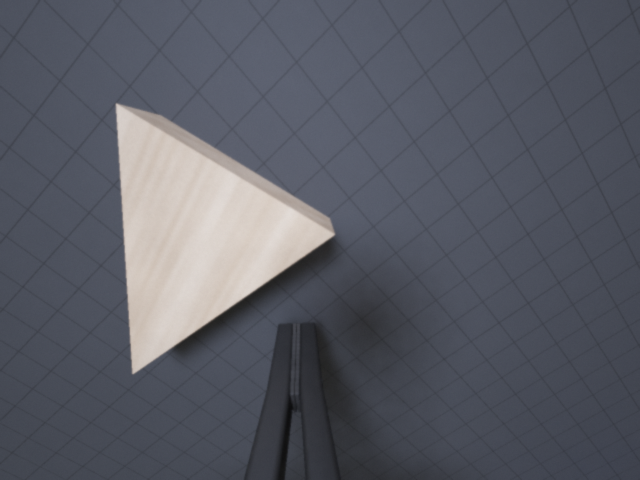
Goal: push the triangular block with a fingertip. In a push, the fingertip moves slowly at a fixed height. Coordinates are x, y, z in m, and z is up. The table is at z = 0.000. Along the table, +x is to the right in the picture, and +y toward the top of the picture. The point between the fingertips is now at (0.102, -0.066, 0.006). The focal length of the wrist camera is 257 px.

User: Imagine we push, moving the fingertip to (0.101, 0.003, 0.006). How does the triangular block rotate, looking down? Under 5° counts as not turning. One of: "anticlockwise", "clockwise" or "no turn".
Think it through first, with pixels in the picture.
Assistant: The push goes from (297, 334) to (288, 174).
In the picture, it goes mostly up.
The center of mass is at (208, 241). Projected to the push's height, it's at (212, 237).
The push's line passes right of the center of mass.
Pushing up, right of the center of mass, turns it counterclockwise.
Answer: anticlockwise

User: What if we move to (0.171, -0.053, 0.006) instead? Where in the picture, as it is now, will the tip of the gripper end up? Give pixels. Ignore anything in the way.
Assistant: (452, 305)

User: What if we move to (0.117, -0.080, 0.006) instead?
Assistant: (330, 358)
